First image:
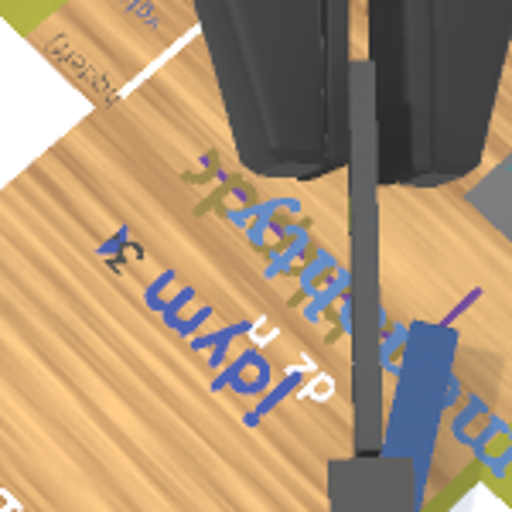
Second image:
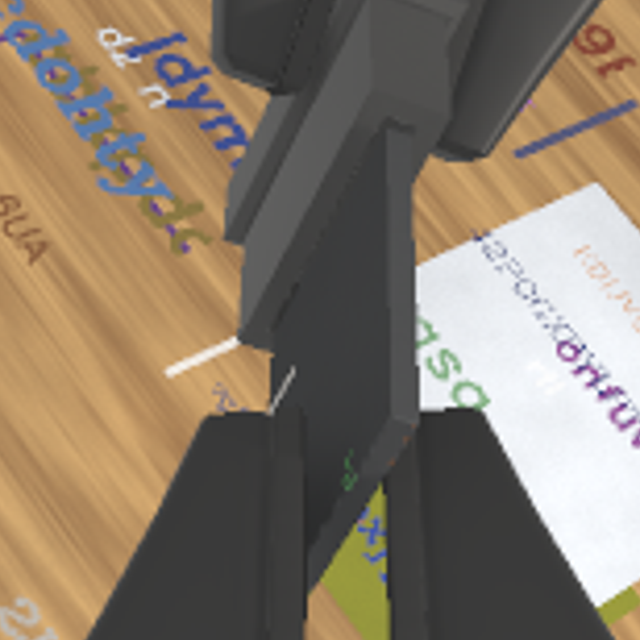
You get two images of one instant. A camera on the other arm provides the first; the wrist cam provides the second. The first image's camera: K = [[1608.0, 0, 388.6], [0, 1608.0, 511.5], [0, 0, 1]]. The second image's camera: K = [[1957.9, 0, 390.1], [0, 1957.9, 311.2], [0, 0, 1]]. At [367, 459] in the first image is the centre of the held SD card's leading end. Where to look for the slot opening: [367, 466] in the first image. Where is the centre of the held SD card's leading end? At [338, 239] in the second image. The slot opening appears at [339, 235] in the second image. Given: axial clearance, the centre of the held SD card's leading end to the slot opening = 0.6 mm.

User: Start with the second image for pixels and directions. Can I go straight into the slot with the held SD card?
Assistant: Yes. It's lined up and straight, so slide it straight in.

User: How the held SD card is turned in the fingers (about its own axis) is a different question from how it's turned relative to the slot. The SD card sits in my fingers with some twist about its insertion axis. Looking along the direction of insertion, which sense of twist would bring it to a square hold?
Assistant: Counterclockwise

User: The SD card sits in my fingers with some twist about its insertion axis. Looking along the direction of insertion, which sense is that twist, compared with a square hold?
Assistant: Clockwise
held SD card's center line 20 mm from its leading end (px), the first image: [362, 234]
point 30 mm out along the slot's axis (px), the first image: [360, 128]
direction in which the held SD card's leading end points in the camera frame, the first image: [0.02, 1.00, -0.02]
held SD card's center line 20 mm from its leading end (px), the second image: [336, 411]
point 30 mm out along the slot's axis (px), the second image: [337, 503]
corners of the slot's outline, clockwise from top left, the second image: [385, 118], [414, 128], [297, 341], [269, 332]
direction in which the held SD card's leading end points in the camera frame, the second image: [-0.01, -0.66, 0.75]
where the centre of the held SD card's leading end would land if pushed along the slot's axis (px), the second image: [338, 235]
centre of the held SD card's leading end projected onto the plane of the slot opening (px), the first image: [367, 466]
